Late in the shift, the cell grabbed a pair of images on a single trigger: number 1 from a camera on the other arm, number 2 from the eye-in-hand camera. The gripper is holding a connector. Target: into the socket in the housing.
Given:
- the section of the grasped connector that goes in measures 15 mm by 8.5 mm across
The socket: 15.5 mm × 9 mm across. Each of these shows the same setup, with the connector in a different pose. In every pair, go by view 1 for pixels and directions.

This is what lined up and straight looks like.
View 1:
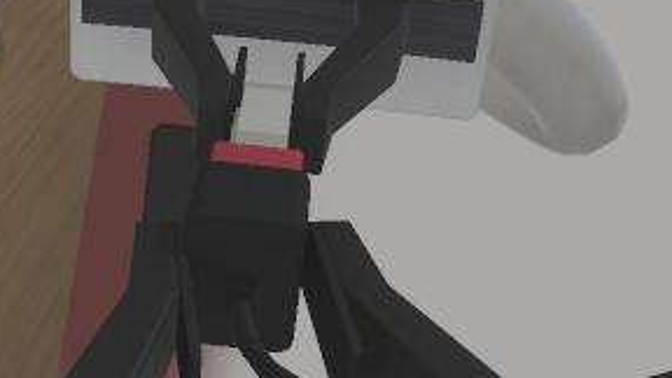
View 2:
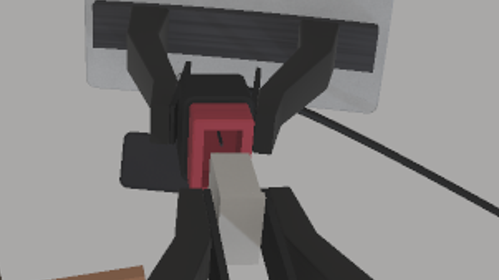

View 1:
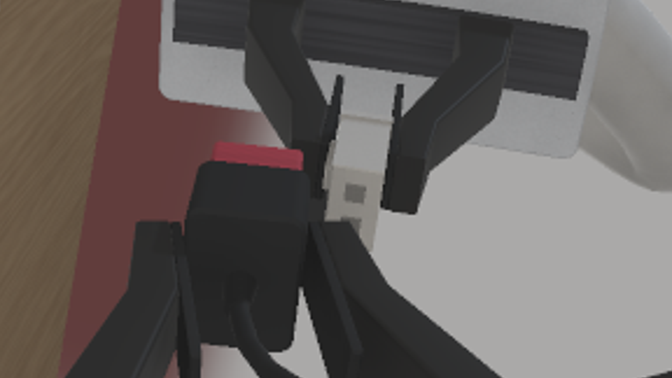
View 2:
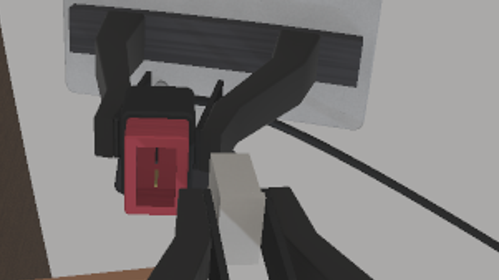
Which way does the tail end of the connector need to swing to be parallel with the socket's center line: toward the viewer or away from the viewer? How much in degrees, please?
1 deg toward

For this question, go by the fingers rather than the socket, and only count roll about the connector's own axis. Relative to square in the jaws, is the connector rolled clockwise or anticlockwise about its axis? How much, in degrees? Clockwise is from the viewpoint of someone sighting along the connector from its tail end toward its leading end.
0 deg

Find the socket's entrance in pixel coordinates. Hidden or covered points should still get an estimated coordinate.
[253, 201]
